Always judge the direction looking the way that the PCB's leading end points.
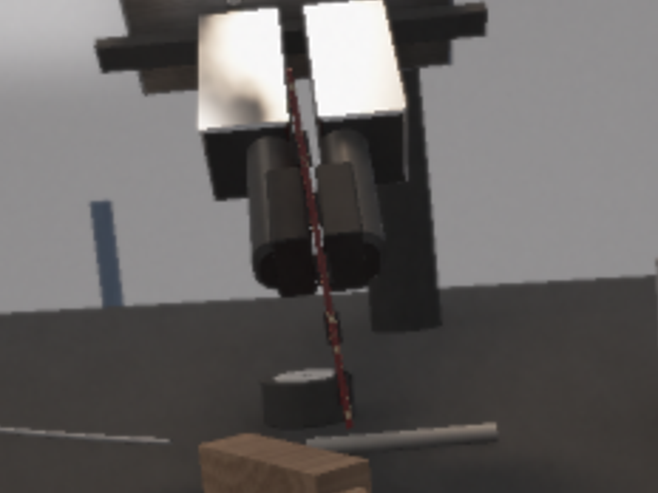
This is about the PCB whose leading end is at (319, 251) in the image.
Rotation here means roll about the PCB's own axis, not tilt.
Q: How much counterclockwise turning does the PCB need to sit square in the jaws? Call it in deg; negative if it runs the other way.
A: 3
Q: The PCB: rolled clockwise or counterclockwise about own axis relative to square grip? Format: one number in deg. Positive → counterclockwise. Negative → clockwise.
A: -3
